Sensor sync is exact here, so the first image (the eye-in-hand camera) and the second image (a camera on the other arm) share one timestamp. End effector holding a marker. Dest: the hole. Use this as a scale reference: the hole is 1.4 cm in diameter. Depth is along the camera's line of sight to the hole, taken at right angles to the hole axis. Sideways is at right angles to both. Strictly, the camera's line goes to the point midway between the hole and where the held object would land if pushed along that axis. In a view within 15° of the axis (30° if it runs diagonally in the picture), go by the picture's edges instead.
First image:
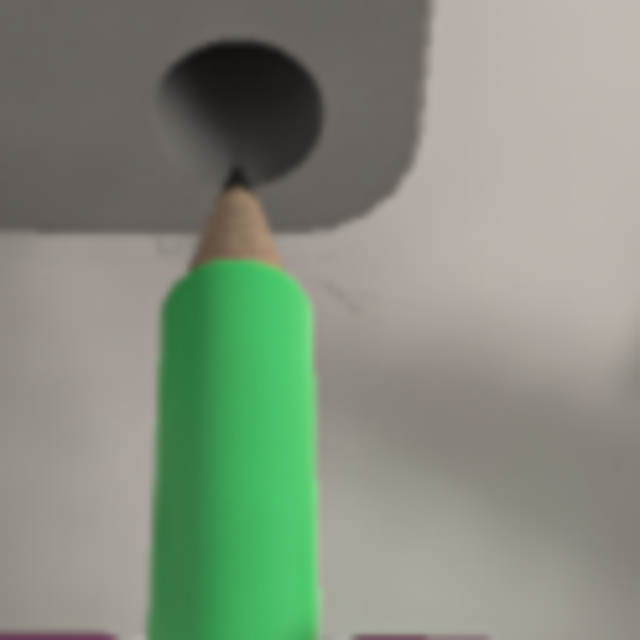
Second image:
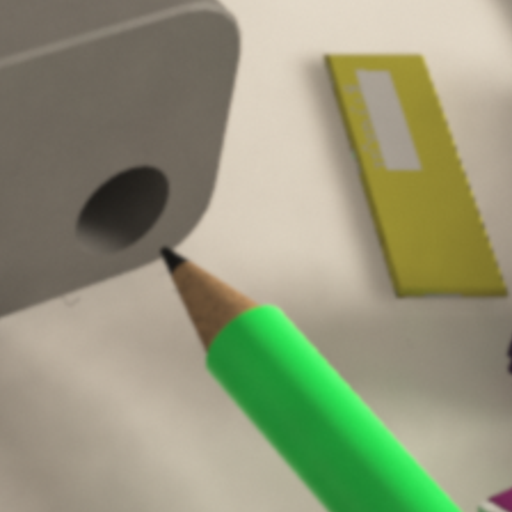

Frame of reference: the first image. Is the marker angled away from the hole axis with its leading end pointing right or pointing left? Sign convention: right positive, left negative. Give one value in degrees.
0
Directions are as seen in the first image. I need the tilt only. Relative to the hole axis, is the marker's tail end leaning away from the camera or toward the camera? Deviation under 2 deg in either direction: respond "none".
none
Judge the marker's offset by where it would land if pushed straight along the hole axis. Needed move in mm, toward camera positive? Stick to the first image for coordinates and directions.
-1 mm
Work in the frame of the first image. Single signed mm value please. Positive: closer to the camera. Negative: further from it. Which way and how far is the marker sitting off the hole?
1
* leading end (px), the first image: (236, 172)
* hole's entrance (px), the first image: (238, 115)
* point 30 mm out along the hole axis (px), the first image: (236, 360)
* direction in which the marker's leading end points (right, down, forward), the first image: [0.01, -0.78, 0.62]
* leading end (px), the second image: (163, 249)
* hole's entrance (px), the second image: (122, 211)
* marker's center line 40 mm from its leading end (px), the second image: (357, 470)
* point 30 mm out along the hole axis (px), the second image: (258, 365)
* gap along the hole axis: 9 mm
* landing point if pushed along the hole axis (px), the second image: (123, 204)
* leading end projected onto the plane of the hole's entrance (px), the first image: (237, 103)
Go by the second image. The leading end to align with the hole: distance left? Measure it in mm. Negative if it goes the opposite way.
1
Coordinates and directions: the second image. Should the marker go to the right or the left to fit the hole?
It should go to the left.
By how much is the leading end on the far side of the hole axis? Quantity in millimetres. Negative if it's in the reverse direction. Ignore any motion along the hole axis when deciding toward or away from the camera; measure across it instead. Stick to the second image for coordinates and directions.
-1
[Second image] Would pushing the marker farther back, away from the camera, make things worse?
No
